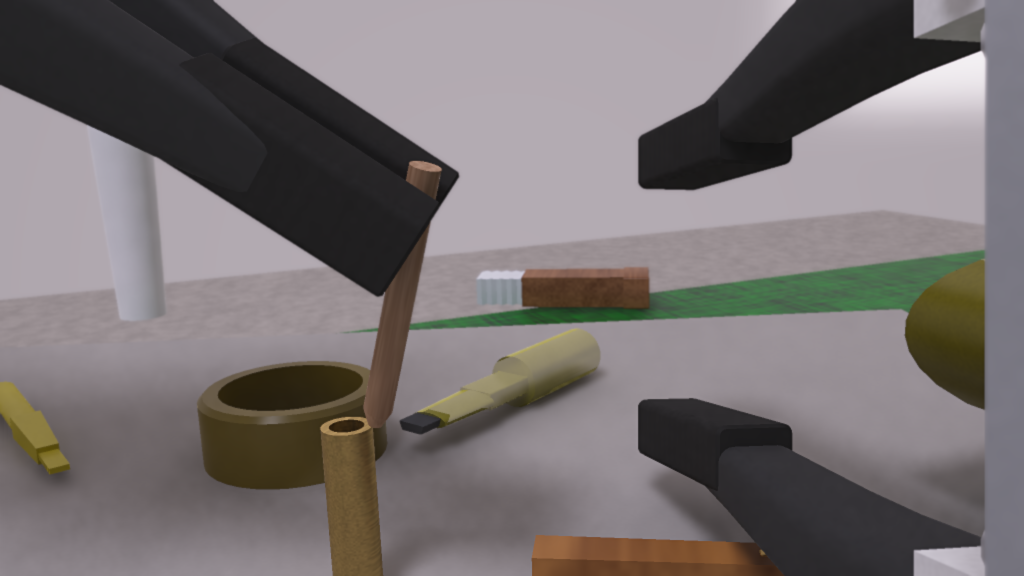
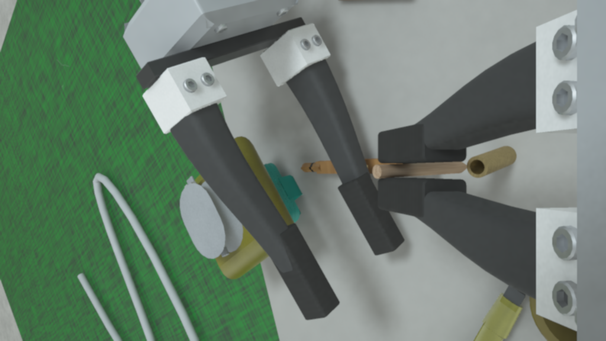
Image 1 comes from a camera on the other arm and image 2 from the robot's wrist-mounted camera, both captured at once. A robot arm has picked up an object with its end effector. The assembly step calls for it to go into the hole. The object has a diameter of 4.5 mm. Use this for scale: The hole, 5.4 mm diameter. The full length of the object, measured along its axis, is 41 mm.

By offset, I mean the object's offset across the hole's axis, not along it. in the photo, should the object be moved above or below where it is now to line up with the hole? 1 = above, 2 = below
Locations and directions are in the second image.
2
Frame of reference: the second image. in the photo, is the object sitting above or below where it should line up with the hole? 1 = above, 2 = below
1
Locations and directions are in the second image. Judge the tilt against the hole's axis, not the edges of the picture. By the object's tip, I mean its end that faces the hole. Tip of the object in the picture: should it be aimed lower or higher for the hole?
higher
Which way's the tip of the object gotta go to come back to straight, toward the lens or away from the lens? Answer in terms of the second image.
Away
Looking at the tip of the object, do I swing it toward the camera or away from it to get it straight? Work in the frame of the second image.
Away
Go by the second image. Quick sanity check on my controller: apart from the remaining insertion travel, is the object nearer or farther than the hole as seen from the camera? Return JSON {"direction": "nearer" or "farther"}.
{"direction": "farther"}
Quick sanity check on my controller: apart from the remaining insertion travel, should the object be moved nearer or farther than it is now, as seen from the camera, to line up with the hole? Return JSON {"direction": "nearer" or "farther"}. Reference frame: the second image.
{"direction": "nearer"}
